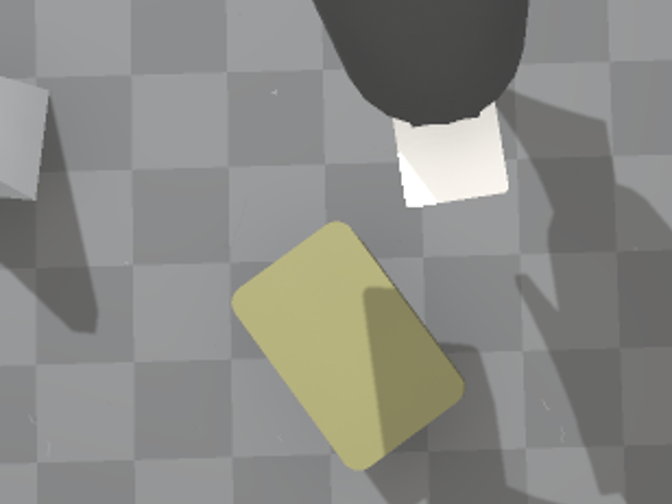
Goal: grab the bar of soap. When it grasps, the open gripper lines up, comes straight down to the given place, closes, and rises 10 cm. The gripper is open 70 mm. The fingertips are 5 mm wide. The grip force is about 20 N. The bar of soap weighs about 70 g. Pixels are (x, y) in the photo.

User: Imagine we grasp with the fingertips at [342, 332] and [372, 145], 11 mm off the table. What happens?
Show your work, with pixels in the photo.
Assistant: Way in: a finger hits the bar of soap at [330, 330].
Answer: A finger hits the bar of soap on the way in.
